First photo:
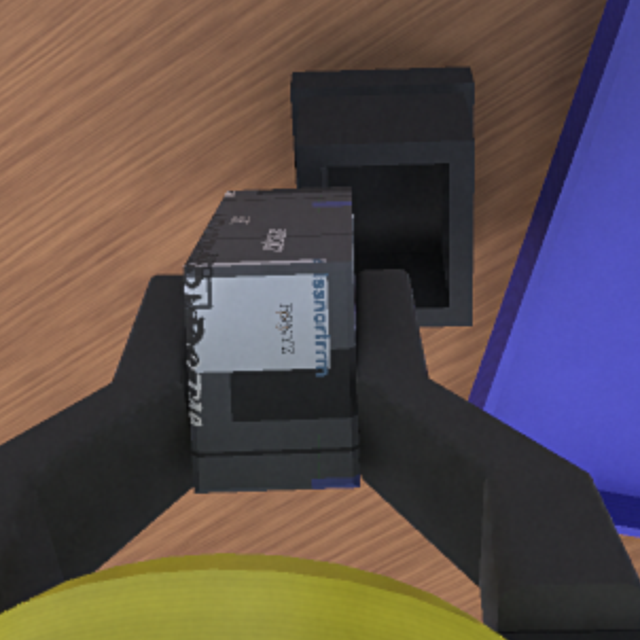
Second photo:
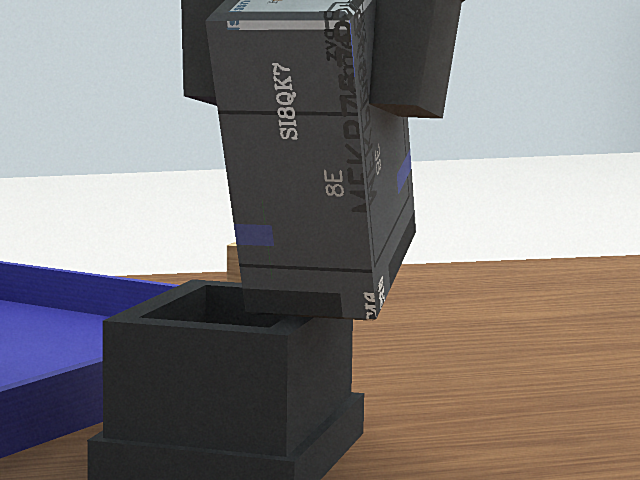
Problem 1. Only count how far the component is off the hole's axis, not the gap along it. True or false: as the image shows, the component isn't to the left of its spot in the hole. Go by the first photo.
False
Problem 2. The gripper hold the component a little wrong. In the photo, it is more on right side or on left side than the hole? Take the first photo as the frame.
Left side
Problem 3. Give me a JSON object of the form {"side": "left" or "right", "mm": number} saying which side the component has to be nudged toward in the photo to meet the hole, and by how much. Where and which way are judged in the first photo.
{"side": "right", "mm": 17.4}
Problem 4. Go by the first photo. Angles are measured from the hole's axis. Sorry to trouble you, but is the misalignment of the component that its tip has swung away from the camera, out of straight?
Yes
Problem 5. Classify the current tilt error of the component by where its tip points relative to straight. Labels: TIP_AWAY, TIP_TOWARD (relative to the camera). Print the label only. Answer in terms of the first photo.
TIP_AWAY
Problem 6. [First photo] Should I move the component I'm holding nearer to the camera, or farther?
I should move it nearer.
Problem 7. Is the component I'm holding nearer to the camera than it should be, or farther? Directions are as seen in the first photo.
It's farther than it should be.
